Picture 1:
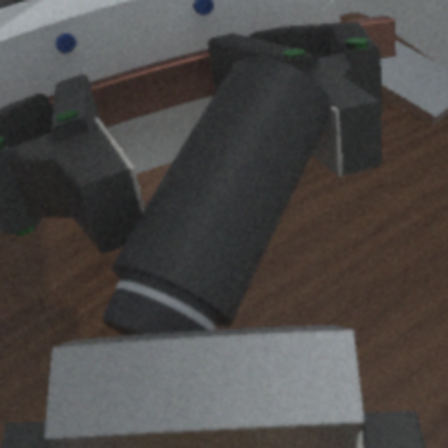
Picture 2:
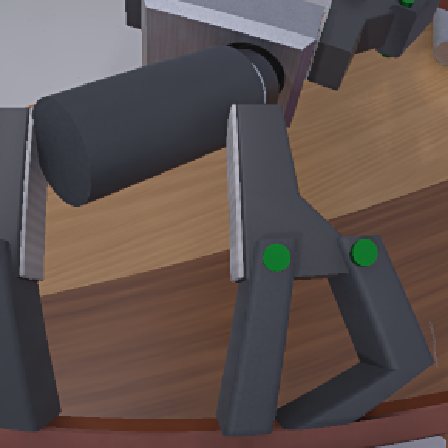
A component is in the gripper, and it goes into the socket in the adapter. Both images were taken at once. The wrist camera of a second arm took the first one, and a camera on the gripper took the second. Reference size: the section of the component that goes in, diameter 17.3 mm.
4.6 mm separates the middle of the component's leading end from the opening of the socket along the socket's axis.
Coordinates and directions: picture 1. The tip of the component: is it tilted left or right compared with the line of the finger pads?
left

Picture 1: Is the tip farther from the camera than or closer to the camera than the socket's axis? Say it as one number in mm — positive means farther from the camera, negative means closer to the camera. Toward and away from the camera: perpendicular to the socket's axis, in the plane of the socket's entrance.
-0.4

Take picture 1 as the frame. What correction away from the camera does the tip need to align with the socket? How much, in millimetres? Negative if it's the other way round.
+0.4

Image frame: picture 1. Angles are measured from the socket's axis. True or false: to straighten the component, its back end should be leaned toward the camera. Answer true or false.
false

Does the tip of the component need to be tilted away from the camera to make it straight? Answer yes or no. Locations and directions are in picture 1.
no

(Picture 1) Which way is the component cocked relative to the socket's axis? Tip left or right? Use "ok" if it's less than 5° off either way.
left

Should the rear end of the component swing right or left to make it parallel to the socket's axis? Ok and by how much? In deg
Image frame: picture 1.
left, 24°

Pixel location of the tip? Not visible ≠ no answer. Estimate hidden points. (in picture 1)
[148, 343]

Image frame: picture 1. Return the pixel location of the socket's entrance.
[159, 369]

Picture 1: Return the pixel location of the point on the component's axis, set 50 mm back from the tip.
[278, 97]

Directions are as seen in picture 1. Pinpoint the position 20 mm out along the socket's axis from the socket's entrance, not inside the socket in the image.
[162, 266]

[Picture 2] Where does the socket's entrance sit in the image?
[248, 73]

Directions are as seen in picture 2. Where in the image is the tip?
[250, 85]

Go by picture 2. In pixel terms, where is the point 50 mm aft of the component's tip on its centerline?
[63, 151]

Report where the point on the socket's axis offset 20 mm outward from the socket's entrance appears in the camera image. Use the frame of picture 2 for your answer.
[222, 132]

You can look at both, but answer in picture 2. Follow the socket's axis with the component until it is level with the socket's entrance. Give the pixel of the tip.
[255, 72]

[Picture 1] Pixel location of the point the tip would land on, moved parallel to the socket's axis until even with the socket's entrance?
[147, 368]
